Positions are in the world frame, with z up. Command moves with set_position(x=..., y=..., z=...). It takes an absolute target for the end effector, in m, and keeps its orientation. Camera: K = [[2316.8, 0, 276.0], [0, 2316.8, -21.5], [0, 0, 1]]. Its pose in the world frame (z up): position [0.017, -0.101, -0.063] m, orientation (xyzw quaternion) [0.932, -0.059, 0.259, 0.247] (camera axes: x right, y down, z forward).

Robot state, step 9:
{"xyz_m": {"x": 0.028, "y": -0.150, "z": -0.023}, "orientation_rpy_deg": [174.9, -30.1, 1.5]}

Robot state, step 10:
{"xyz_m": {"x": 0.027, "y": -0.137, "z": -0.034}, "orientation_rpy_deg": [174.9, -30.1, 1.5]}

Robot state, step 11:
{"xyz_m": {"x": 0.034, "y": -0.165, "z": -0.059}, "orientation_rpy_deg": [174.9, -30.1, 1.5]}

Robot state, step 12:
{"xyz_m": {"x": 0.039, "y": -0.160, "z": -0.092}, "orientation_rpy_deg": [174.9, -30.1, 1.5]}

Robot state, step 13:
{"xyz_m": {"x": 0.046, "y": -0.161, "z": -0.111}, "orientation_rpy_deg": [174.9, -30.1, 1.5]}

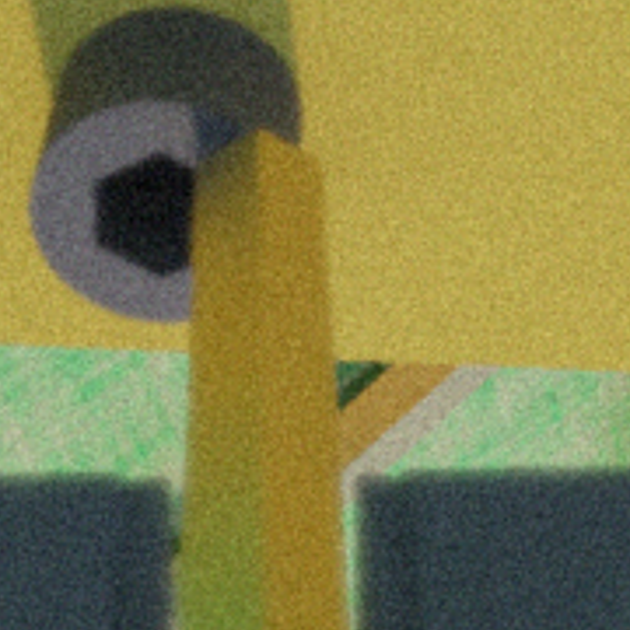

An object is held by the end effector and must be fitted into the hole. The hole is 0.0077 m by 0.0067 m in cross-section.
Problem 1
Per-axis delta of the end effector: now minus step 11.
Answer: {"x": 0.012, "y": 0.004, "z": -0.052}
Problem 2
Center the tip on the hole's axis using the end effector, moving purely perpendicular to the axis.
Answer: set_position(x=0.042, y=-0.164, z=-0.114)
